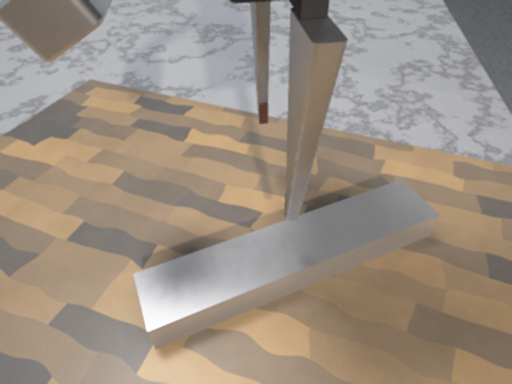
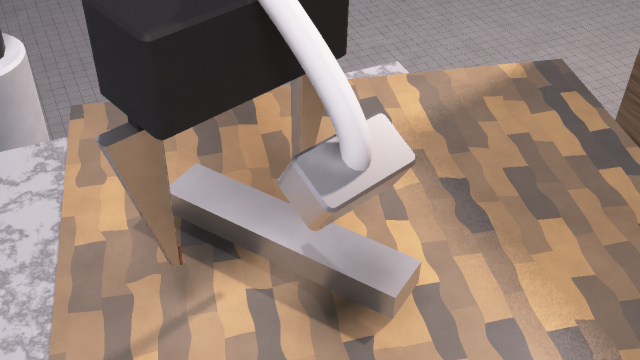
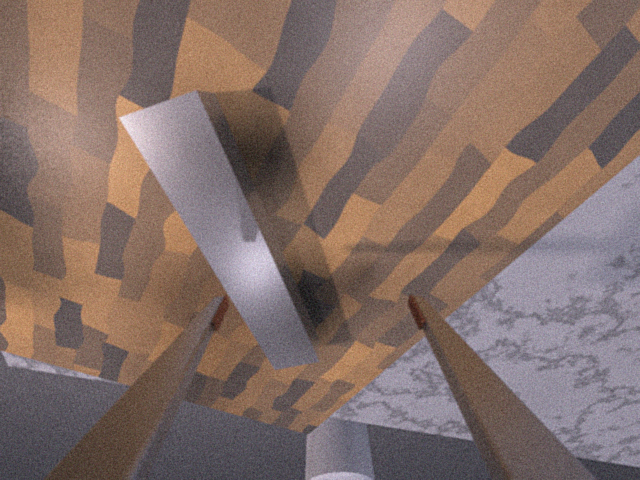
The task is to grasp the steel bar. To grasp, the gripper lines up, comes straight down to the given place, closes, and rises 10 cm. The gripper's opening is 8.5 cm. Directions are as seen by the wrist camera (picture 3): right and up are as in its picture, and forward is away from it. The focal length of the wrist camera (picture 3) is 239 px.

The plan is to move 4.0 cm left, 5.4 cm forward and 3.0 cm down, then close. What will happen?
It swings in the fingers, since they grip too far from its center of mass.

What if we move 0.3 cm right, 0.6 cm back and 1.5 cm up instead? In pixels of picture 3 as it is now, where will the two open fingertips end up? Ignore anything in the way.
(229, 270) and (418, 269)
